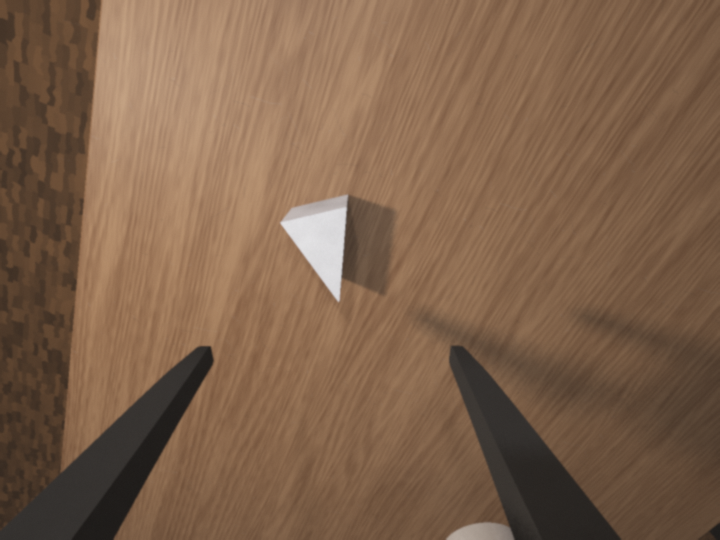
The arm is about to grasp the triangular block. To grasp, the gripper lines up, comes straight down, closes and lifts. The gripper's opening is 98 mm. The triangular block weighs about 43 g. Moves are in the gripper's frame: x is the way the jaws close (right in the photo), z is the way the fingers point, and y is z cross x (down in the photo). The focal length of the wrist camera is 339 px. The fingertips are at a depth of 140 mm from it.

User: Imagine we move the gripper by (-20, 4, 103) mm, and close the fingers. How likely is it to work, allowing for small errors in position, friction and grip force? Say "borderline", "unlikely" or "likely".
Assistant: likely

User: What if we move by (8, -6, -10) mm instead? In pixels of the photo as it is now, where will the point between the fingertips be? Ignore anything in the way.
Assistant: (350, 354)

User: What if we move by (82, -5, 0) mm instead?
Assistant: (531, 342)
